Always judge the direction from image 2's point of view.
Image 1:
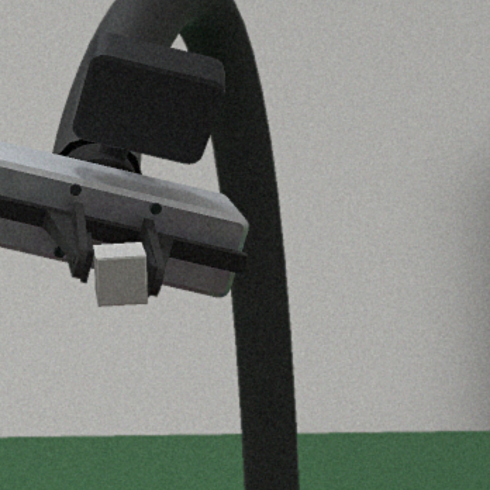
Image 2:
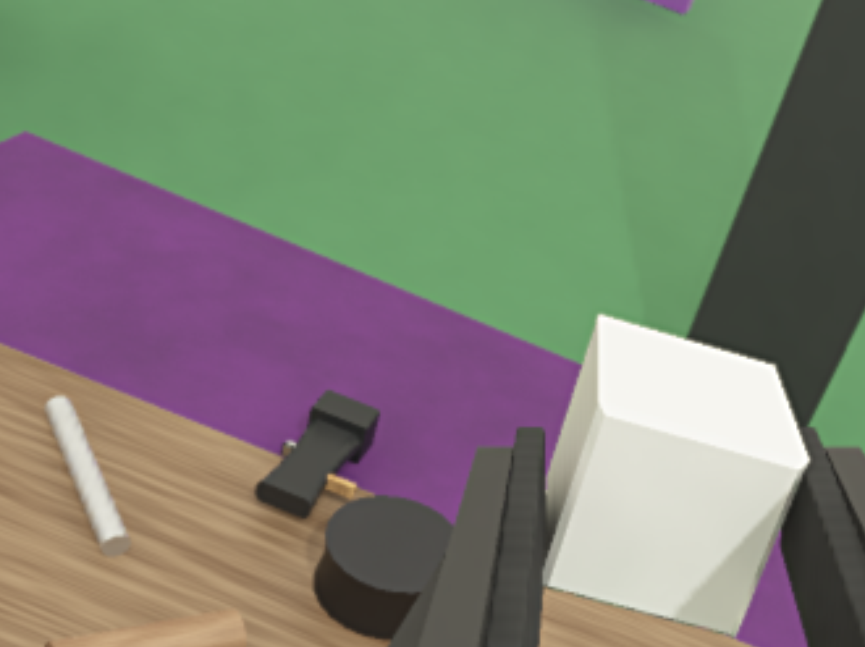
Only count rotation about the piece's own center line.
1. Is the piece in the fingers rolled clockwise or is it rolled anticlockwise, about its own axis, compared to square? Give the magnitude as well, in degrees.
clockwise, 17°
